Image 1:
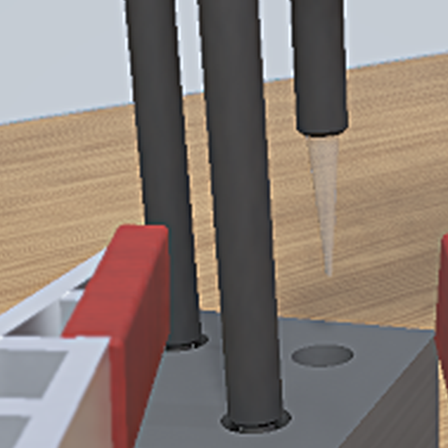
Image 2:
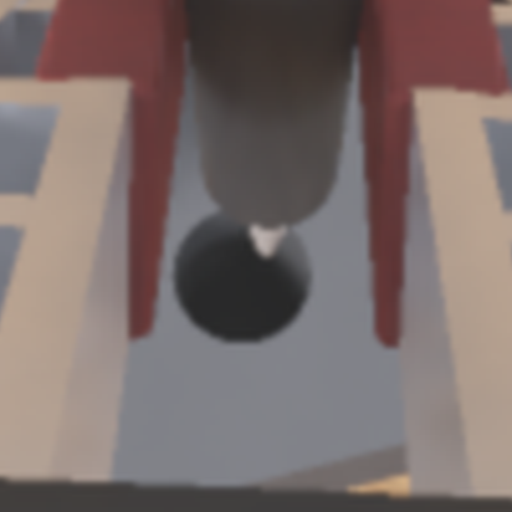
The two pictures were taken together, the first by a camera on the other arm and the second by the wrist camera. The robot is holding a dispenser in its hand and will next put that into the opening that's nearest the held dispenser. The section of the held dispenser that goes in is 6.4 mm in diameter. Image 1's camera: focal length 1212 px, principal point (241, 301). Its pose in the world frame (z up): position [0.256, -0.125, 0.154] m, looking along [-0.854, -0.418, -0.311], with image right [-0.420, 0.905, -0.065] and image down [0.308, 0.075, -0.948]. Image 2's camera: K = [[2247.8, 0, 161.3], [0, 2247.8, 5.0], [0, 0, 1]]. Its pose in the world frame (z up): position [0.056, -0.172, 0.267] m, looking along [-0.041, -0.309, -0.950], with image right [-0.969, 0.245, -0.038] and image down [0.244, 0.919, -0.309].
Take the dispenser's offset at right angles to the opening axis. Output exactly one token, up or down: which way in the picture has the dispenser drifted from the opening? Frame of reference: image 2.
down

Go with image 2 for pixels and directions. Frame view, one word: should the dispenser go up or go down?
up

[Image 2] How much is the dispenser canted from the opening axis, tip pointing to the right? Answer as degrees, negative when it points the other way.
0
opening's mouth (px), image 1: (322, 355)
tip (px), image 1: (329, 275)
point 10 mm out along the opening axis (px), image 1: (320, 308)
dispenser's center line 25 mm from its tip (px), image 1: (323, 149)
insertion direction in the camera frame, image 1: [0.07, 0.95, 0.31]
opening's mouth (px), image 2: (242, 274)
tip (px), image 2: (267, 247)
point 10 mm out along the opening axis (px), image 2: (241, 252)
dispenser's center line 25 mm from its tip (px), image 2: (269, 175)
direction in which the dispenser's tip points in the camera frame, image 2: [0.04, 0.31, 0.95]
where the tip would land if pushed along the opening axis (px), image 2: (265, 284)
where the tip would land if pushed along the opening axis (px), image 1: (332, 353)

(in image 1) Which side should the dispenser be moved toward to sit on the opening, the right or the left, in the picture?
left

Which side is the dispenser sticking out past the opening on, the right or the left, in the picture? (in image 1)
right
